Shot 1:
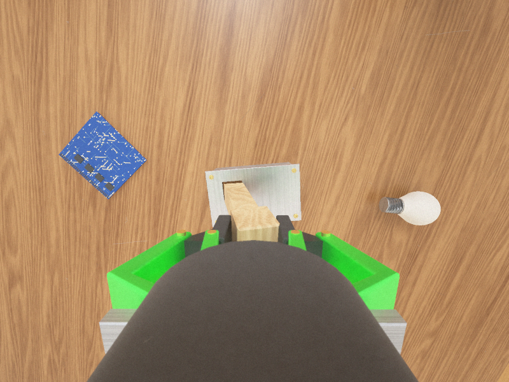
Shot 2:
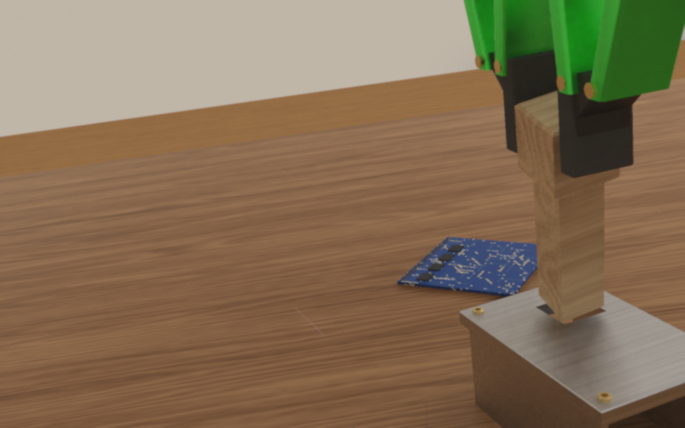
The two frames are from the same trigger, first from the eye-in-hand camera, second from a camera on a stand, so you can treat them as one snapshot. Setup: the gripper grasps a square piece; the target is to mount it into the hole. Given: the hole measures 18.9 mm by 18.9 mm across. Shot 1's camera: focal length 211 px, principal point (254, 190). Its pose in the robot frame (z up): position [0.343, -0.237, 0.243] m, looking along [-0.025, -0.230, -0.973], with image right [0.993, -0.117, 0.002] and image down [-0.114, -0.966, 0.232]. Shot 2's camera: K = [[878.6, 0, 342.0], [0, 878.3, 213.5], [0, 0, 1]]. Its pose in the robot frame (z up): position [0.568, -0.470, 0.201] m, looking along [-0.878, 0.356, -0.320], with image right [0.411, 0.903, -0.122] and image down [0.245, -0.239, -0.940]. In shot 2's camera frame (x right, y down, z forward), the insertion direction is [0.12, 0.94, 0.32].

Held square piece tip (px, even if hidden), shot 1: (233, 191)
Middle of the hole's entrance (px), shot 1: (233, 191)
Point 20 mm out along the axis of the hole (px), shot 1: (230, 196)
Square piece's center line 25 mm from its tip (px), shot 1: (238, 202)
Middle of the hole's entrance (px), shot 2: (570, 308)
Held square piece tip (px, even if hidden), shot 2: (571, 302)
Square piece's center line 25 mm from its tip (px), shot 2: (569, 250)
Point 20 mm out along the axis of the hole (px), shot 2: (568, 260)
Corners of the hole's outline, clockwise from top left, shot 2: (535, 306), (575, 294), (606, 311), (564, 324)
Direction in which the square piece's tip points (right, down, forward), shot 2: [0.17, 0.80, 0.57]
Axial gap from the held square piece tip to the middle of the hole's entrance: 3 mm
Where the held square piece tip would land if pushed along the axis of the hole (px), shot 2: (571, 309)
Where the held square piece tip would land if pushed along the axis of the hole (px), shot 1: (233, 191)
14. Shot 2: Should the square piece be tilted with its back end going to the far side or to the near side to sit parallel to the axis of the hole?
Far side
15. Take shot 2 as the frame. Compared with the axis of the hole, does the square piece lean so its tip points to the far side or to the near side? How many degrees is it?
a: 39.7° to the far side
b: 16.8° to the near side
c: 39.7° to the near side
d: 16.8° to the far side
d
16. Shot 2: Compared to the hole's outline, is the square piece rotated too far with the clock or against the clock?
with
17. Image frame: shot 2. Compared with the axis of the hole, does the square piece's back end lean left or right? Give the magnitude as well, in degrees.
0.7° right
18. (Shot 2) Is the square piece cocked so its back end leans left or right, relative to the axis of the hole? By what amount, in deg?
0.7° right
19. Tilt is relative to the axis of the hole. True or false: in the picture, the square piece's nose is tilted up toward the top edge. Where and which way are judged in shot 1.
True
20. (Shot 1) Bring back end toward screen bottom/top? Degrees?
Toward screen top, 7.8°
